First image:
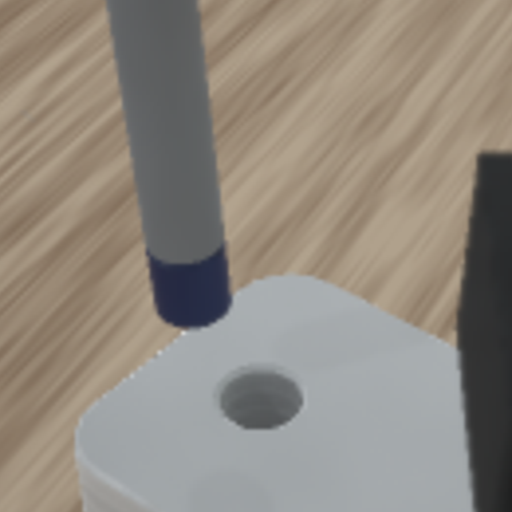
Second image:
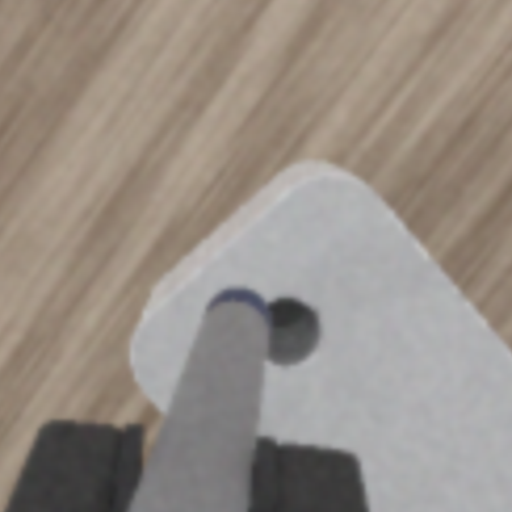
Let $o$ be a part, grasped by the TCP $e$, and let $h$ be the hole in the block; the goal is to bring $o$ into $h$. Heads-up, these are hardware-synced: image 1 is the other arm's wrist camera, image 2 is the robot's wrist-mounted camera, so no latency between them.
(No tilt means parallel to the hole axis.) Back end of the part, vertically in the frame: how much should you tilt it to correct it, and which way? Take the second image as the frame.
2°, up
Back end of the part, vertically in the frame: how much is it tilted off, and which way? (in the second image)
2°, down
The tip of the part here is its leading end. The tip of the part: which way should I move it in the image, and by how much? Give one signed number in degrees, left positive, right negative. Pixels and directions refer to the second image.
3°
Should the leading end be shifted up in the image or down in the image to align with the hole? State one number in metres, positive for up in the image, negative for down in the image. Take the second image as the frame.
-0.004
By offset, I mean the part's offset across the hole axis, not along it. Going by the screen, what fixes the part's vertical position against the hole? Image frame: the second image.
Bring it lower
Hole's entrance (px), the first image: (261, 396)
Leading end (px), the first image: (194, 308)
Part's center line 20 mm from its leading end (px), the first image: (175, 170)
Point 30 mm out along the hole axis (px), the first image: (254, 191)
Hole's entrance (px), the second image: (286, 333)
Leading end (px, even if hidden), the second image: (238, 318)
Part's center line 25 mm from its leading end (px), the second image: (226, 363)
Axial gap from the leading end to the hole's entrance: 0.011 m
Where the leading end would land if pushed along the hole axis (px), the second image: (237, 305)
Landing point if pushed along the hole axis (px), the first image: (199, 380)
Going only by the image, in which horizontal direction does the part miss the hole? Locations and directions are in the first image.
Leftward
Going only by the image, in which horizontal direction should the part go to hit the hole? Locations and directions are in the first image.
Rightward
